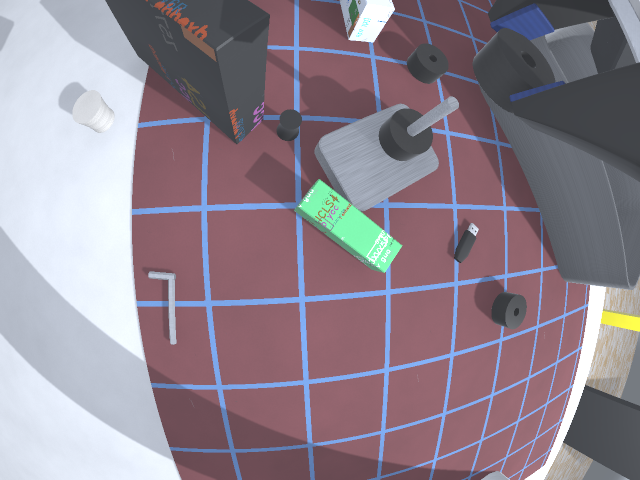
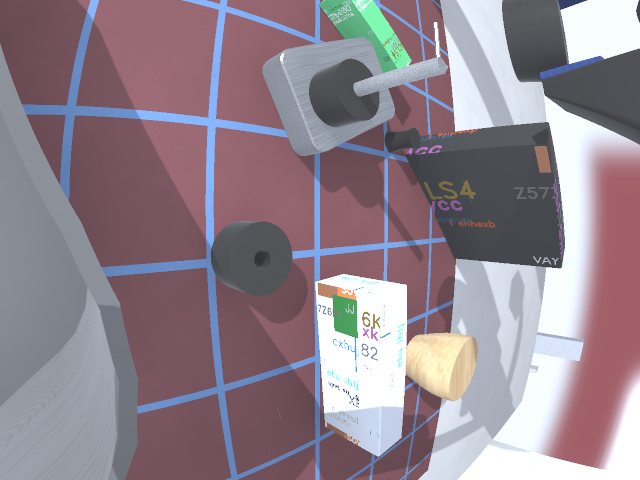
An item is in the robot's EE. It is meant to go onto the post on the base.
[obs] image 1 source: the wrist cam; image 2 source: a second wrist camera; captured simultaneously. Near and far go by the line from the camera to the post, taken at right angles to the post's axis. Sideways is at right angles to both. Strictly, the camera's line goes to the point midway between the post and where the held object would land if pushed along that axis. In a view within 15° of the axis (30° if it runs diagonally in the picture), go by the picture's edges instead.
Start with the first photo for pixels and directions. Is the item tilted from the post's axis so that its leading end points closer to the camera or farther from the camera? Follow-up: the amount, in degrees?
0.0 degrees
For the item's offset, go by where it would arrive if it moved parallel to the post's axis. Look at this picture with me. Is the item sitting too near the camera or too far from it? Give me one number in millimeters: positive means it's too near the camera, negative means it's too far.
-1.1 mm
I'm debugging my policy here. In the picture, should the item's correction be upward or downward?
Upward
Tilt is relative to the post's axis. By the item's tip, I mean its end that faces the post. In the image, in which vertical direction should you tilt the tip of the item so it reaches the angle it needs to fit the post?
Up
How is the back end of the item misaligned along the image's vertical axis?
Tilted up
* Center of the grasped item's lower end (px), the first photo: [501, 82]
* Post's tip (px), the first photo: [453, 102]
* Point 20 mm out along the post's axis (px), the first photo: [483, 83]
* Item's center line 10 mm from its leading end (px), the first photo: [518, 68]
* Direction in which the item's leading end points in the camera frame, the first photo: [-0.13, 0.09, 0.99]
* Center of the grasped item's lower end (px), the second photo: [514, 39]
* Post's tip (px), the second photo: [442, 65]
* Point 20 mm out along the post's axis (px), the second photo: [496, 52]
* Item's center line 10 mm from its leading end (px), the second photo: [545, 37]
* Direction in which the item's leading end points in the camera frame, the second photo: [-0.71, -0.15, 0.69]
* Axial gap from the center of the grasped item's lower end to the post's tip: 27.3 mm
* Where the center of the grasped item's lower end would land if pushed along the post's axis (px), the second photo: [437, 57]
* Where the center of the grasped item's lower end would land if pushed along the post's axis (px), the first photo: [459, 108]
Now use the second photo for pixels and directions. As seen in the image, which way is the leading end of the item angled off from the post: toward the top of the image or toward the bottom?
top
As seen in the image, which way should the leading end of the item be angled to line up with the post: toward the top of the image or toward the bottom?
bottom
